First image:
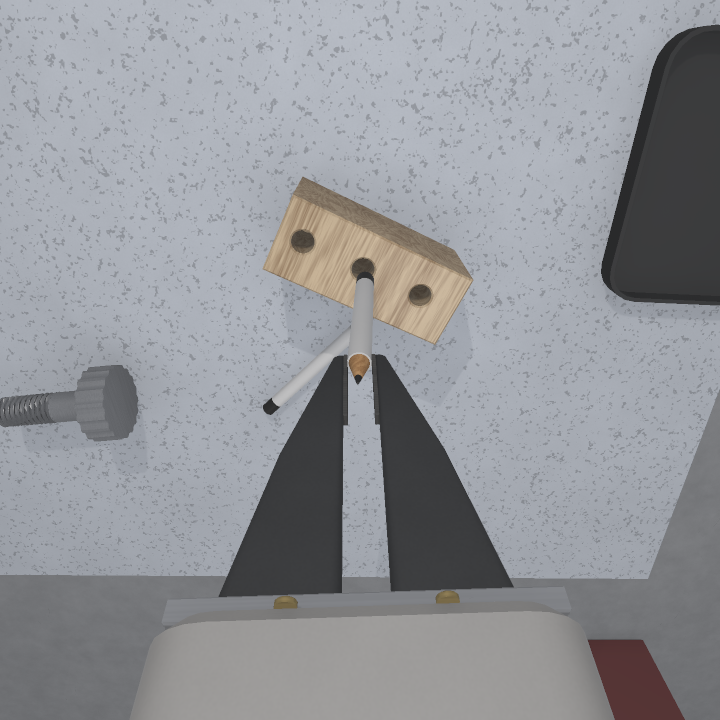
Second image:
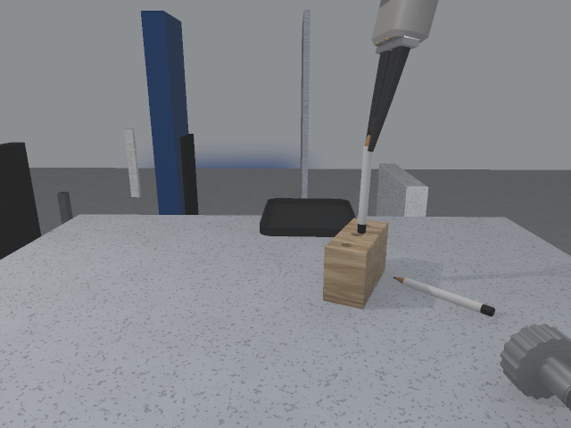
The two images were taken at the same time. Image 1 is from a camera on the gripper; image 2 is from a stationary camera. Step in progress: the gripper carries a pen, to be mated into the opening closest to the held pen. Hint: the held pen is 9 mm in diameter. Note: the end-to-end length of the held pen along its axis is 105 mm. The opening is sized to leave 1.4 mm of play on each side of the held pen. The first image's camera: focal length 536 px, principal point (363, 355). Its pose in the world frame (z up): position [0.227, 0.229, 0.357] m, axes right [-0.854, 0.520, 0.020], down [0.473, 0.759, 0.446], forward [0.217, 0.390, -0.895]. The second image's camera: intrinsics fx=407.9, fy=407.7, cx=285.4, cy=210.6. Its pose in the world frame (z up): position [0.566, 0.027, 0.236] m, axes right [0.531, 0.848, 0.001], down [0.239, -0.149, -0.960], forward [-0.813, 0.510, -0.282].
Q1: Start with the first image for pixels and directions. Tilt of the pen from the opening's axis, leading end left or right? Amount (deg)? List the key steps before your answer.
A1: Leading end at (365, 279)
50 mm back along its center line: (362, 318)
If it were straight, that would be at (367, 317)
The difference has a component of 5.6 px left
At about 2.34 px/mm, that's 5.6 / 2.34 = 2.4 mm
Its back end leans asin(2.4 / 50) = 3° that way, so its leading end points right
Answer: 3° right
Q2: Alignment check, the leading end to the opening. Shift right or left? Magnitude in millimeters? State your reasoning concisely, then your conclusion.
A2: Leading end at (365, 279), opening at (363, 269)
Gap along the axis ≈ 1.2 mm
Pushed straight in, it lands at (365, 278)
Its miss has a component of 1.6 px right
Scale that way ≈ 1.96 px/mm
Offset = 1.6 / 1.96 = 0.8 mm
Answer: 0.8 mm left
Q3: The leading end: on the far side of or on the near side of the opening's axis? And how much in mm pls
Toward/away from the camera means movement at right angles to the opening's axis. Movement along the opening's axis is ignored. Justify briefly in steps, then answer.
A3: The first image: leading end at (365, 279), opening at (363, 269)
The second image: leading end at (361, 232), opening at (356, 234)
Let g be the gap along the axis, d the offset away from the first image's camera, and s the offset to the right in the first image
s ≈ 0.8 mm
In the first image it looks 4.9 mm out along the axis: 0.3 g + 0.95 d = 4.9
In the second image it looks 1.8 mm out along the axis: 0.94 g + 0.09 d + 0.32 s = 1.8
Solving: g = 1.2 mm, d = 4.8 mm
Answer: 4.8 mm to the far side
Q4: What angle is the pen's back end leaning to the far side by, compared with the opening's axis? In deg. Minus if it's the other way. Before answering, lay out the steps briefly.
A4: If it were straight, the pen would be seen about 19° from end-on
It's seen about 19° from end-on
Its back end leans 19 - 19 = 0°
Answer: 0
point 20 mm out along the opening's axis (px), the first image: (363, 282)
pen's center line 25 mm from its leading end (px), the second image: (363, 209)
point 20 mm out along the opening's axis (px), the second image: (357, 215)
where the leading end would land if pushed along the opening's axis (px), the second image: (361, 233)
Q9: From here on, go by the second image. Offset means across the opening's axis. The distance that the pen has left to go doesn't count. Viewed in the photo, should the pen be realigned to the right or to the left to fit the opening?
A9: Left
